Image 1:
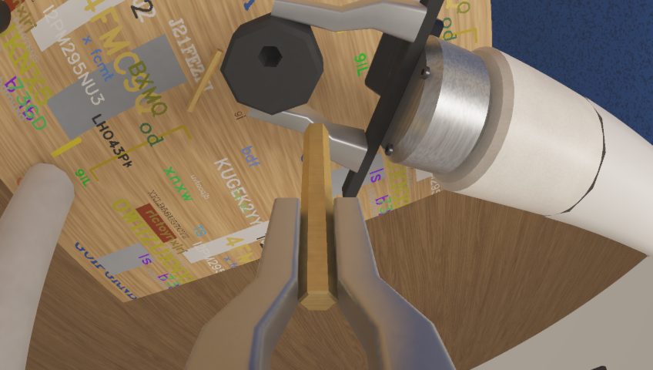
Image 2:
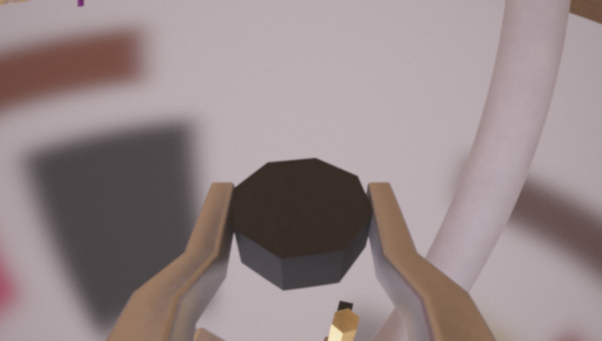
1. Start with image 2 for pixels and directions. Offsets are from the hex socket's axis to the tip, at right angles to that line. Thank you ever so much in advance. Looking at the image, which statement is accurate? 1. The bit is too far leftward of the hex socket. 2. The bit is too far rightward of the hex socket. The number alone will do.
2
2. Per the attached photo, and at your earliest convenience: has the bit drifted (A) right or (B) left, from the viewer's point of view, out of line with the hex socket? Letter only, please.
A
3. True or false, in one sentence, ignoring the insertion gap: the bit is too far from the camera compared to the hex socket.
False, it is not too far from the camera.
